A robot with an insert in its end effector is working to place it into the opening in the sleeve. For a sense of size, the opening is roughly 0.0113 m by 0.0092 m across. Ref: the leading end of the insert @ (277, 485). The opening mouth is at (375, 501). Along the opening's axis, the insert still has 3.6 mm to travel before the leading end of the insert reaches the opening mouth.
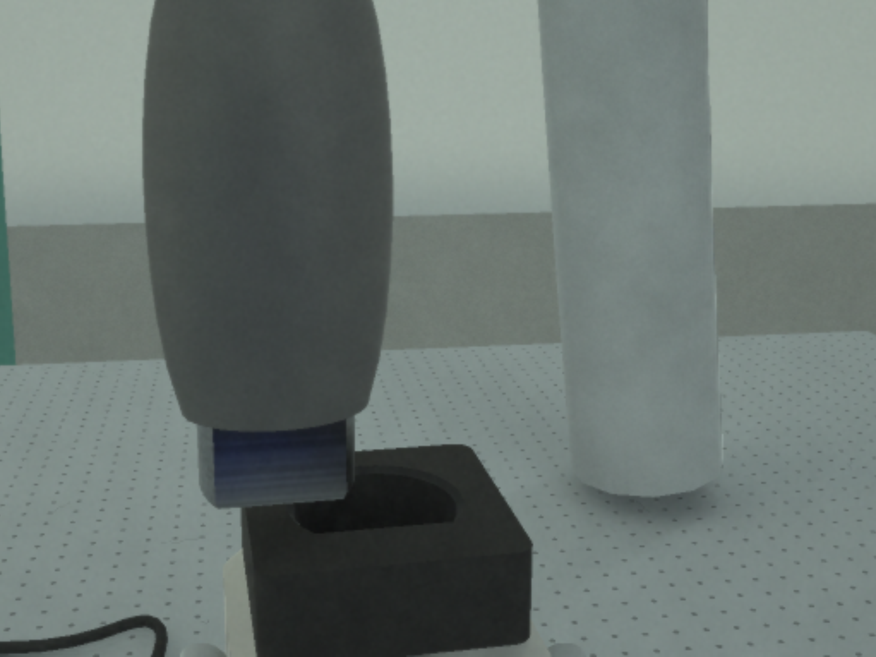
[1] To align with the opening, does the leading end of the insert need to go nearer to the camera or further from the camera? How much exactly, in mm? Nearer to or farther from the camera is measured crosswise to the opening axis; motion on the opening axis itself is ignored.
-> 4.8 mm further

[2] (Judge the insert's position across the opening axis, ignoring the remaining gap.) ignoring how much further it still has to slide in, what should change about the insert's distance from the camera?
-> make it farther

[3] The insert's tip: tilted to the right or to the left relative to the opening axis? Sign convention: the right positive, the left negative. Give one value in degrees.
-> 0

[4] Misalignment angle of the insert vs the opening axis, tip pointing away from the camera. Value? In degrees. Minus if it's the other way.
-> 0
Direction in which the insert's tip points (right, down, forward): [0.00, 0.97, 0.23]
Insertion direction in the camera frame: [0.00, 0.97, 0.23]
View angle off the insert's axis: 65°
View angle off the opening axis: 65°
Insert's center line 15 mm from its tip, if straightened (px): (271, 257)
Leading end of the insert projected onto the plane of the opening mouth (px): (279, 537)
